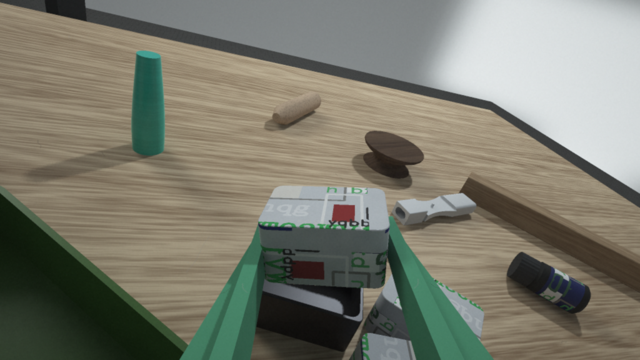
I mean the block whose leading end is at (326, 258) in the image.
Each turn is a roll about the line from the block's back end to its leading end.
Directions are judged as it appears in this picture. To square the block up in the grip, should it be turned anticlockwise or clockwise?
Anticlockwise

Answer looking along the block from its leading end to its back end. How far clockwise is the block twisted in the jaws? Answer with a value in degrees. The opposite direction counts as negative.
-7
